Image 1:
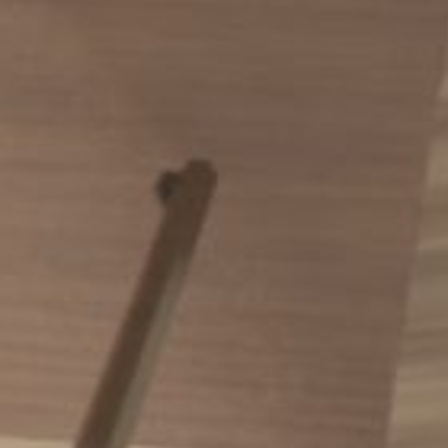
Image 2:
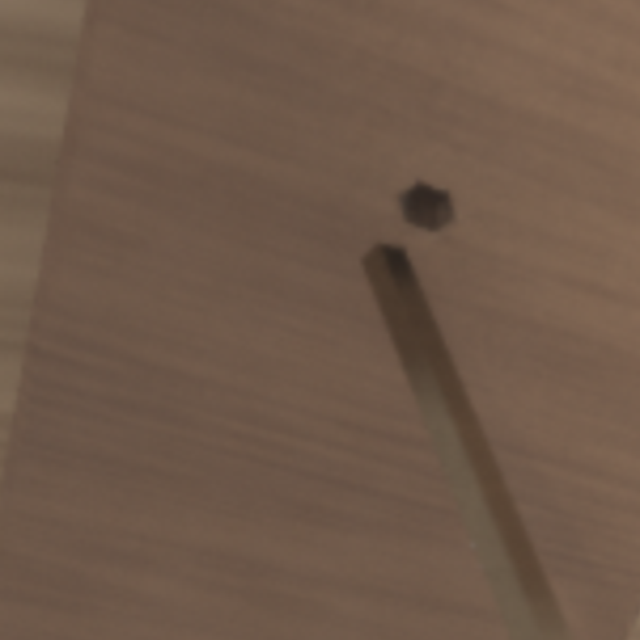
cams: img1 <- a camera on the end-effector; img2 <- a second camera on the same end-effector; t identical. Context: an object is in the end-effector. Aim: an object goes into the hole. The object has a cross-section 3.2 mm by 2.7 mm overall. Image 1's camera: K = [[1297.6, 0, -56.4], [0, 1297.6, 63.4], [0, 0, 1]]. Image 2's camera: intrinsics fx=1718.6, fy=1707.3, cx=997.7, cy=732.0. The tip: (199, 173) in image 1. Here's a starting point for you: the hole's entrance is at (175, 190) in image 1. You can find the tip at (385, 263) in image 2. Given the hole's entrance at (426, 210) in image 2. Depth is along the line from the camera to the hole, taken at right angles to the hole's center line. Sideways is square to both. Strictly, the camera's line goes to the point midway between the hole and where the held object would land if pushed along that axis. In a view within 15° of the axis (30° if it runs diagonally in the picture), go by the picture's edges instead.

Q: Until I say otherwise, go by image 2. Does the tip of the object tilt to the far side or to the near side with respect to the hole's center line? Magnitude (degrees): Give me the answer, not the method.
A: far side, 6 deg
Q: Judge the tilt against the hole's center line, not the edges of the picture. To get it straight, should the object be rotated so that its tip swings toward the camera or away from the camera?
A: Toward the camera
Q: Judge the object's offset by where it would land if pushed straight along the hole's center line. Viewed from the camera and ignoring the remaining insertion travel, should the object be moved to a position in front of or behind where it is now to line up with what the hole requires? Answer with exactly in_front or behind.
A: in_front
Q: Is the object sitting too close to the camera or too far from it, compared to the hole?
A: Too far
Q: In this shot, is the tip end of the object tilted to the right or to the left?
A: It's tilted to the left.
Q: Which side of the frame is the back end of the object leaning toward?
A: Right
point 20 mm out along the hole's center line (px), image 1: (192, 313)
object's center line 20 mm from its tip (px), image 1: (146, 321)
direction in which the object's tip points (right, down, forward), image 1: [0.35, -0.43, 0.83]
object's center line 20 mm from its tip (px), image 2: (460, 442)
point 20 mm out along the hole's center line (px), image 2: (403, 400)
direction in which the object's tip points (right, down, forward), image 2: [-0.42, -0.67, 0.61]
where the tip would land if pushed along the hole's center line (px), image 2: (389, 239)
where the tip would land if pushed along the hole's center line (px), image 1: (197, 159)
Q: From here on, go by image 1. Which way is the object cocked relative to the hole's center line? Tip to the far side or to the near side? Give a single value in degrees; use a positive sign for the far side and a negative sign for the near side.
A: -5
